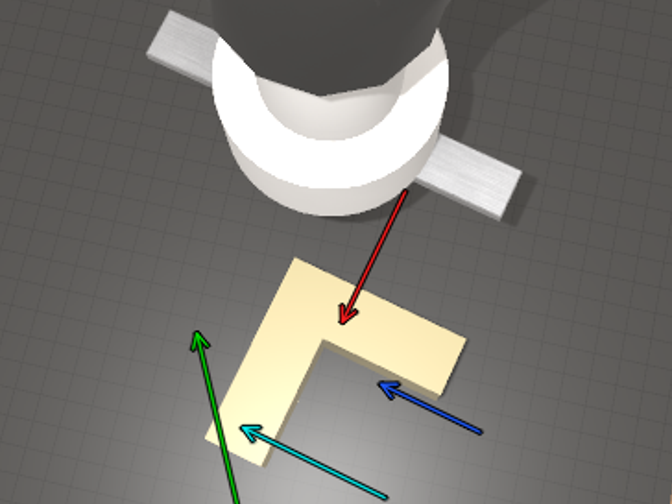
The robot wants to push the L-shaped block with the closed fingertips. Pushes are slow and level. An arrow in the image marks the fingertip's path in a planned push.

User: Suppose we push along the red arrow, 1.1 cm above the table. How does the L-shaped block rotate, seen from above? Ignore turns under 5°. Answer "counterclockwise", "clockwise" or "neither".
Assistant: neither
